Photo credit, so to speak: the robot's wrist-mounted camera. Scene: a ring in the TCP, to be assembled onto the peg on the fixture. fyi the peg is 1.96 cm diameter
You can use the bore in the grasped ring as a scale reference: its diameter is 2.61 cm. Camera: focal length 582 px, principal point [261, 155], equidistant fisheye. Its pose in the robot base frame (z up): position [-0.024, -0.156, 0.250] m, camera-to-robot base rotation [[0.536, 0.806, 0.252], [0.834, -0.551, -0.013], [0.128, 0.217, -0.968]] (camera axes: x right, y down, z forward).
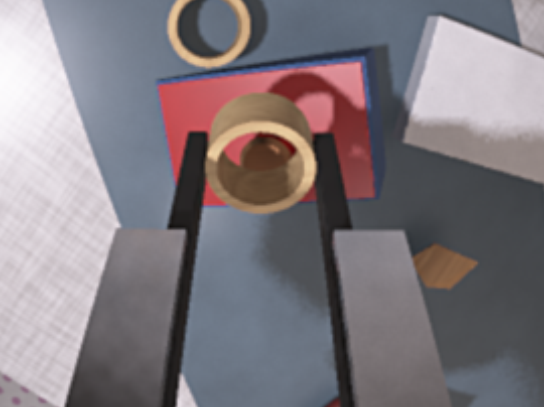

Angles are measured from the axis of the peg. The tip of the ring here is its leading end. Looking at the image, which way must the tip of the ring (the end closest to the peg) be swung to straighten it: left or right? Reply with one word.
right
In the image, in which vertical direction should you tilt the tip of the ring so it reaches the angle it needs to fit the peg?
Down
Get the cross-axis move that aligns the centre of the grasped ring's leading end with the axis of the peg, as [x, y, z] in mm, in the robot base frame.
[10.0, -8.7, -1.6]
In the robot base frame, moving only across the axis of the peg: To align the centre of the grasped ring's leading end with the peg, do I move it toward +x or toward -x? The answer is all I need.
+x
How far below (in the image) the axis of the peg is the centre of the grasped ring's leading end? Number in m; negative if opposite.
-0.0132
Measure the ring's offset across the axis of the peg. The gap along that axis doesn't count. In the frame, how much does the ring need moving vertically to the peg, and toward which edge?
13.2 mm, toward the bottom edge
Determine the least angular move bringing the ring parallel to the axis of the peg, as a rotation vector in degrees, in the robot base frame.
[4, -20, -7]
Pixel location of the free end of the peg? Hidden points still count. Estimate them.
[264, 165]
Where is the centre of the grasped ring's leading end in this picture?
[260, 137]
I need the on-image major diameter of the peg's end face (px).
44 px
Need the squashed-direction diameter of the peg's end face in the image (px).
41 px
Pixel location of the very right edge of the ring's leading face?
[310, 134]
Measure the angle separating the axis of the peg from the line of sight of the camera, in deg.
22 degrees
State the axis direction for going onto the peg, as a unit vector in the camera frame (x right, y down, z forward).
[0.26, -0.26, 0.93]
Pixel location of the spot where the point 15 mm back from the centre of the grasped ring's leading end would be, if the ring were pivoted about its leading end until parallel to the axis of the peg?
[247, 149]
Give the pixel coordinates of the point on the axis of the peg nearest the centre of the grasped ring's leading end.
[254, 175]
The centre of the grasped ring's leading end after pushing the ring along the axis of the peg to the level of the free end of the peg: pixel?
[270, 128]
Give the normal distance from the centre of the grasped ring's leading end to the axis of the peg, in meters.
0.0134 m
